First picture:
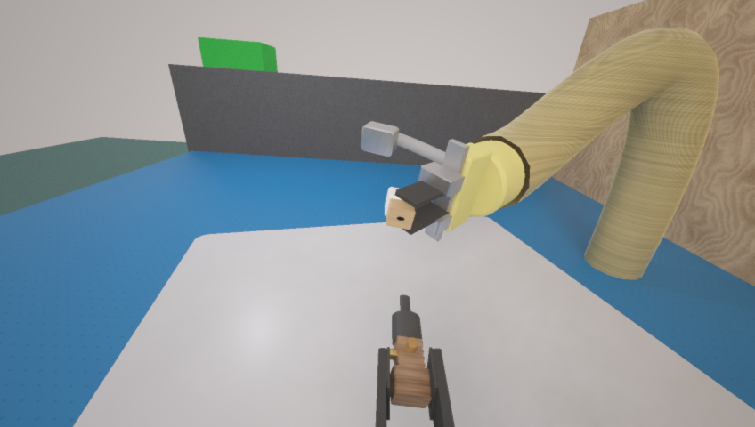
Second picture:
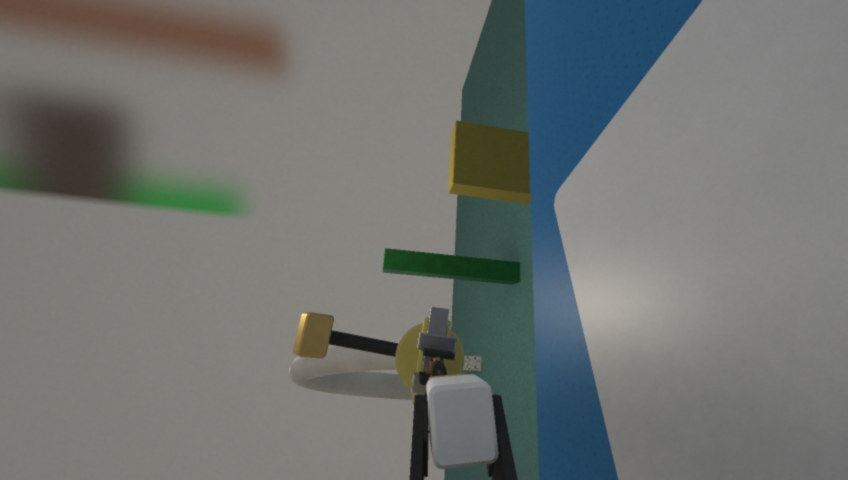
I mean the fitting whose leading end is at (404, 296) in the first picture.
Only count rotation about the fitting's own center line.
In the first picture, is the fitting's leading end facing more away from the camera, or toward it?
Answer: Away
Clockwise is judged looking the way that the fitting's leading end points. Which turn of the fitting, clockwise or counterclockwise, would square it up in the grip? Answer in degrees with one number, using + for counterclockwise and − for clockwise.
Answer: +12
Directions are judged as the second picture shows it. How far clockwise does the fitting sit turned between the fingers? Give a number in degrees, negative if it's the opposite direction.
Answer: -12
